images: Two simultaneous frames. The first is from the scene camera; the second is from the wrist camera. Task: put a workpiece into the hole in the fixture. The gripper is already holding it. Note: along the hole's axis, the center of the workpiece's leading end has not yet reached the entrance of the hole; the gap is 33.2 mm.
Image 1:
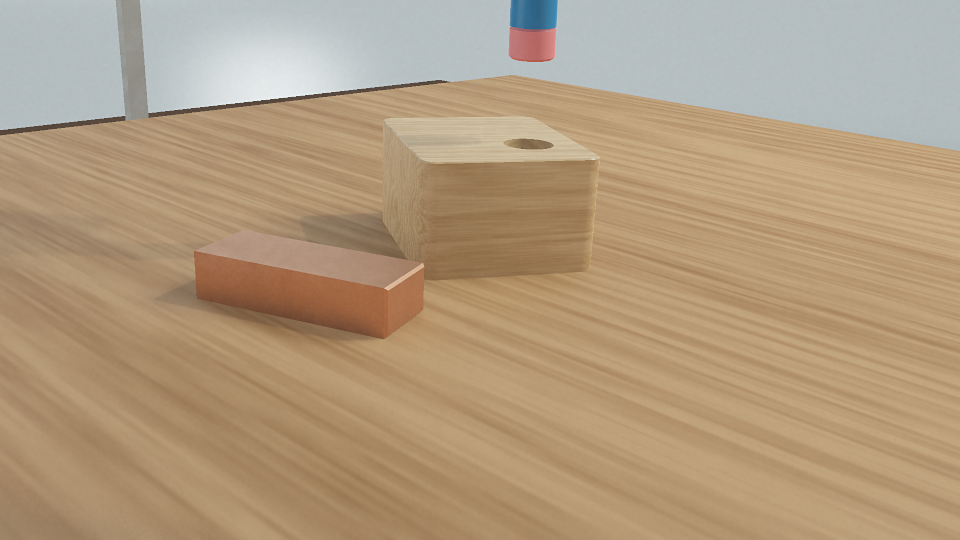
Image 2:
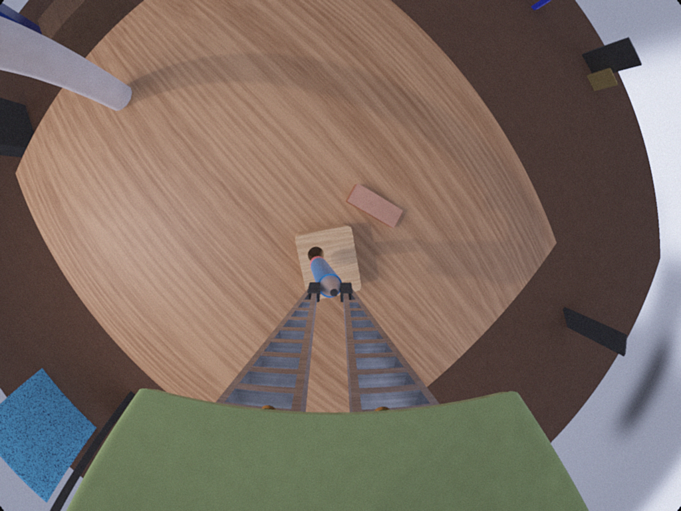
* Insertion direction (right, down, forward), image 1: [-0.04, 0.94, 0.34]
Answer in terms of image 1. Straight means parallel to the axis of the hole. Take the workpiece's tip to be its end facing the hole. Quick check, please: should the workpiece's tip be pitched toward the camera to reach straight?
Yes
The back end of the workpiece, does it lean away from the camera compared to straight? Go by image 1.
No
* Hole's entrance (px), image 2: (315, 254)
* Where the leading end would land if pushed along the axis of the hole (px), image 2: (316, 258)
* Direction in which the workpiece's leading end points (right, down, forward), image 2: [-0.17, -0.13, 0.98]
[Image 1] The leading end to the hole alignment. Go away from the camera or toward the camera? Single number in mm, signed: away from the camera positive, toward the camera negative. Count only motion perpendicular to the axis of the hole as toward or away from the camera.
-5
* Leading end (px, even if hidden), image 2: (317, 264)
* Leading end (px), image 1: (531, 58)
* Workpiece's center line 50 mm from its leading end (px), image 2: (322, 272)
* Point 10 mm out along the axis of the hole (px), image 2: (316, 256)
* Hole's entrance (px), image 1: (528, 144)
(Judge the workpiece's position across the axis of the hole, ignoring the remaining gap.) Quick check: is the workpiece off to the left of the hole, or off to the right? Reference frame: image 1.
It's off to the left.
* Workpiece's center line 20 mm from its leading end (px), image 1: (533, 5)
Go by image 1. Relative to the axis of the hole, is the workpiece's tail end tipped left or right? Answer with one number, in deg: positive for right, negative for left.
-1
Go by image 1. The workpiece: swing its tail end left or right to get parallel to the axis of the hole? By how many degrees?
Right, 1°
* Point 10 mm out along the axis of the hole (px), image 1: (530, 119)
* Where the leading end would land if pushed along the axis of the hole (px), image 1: (526, 141)
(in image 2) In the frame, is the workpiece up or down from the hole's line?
It's down from the line in the frame.
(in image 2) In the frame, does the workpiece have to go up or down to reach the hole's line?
It has to go up in the frame.
